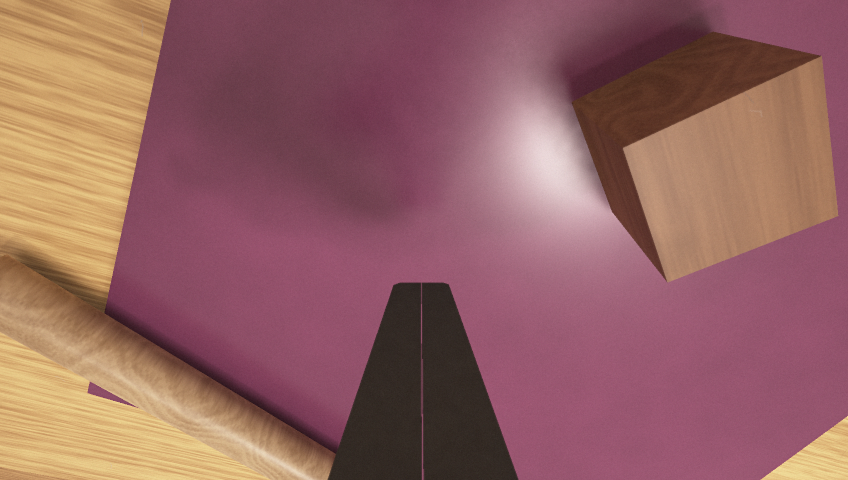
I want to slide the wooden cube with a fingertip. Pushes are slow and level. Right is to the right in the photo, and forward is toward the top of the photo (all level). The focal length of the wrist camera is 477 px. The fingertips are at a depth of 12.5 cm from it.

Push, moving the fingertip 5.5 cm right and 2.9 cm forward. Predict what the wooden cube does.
It slides along with almost no turn.
